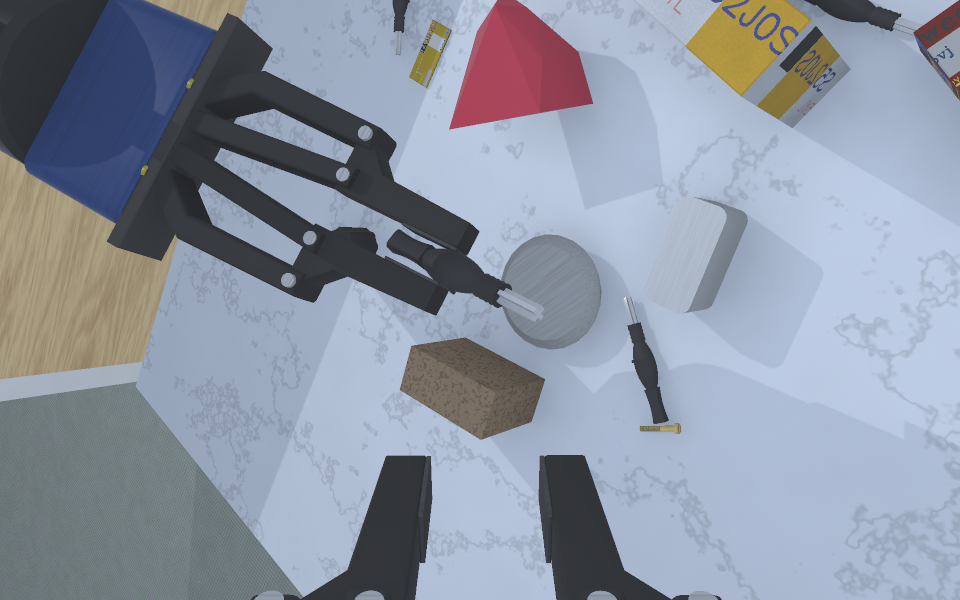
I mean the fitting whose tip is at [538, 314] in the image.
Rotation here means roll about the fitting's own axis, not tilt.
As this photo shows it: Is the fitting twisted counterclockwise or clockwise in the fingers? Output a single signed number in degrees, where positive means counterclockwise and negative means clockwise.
-12
